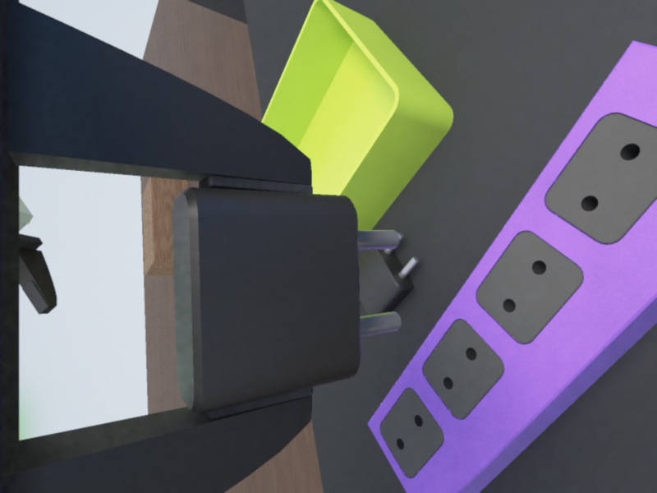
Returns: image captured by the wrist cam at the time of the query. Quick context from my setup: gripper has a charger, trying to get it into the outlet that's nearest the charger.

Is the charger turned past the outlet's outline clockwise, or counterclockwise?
counterclockwise

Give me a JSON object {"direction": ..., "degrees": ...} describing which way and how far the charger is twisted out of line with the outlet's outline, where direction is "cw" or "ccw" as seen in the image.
{"direction": "ccw", "degrees": 37}

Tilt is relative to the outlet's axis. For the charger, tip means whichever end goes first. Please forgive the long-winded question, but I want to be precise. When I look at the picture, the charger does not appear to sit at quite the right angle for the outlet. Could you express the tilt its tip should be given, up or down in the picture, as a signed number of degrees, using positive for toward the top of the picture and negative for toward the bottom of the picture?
-4°

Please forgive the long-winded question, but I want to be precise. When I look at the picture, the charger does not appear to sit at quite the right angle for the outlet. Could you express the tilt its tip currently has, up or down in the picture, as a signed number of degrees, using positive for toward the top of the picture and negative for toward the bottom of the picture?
+4°

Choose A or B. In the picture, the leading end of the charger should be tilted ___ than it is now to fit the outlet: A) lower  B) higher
A

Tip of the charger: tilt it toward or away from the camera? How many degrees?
Away, 4°

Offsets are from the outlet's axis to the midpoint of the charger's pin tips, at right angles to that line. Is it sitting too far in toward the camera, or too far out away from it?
Too far in toward the camera

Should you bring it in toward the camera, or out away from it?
Out away from it

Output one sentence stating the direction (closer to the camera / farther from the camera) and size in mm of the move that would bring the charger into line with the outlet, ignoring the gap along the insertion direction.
Move it 14 mm farther from the camera.

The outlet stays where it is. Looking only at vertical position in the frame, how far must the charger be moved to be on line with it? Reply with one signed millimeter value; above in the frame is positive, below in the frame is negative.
-2 mm
